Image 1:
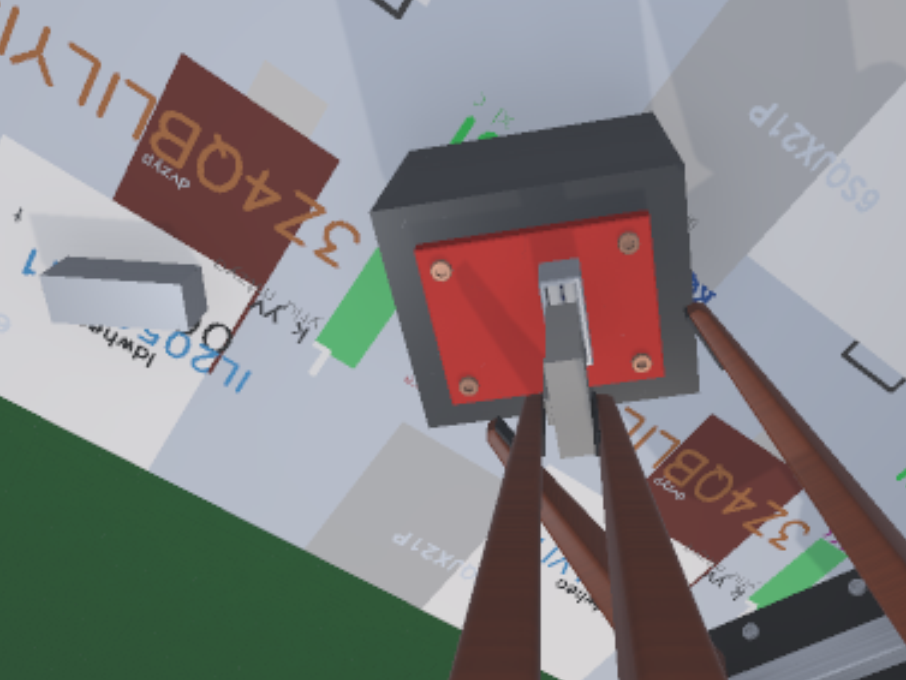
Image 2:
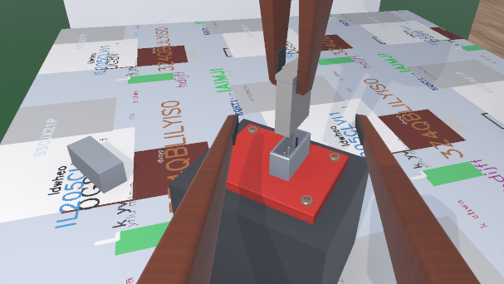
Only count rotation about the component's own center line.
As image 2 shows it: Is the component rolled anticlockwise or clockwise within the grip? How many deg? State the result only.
8.9° anticlockwise

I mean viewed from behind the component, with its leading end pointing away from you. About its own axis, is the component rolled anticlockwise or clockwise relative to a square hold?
anticlockwise
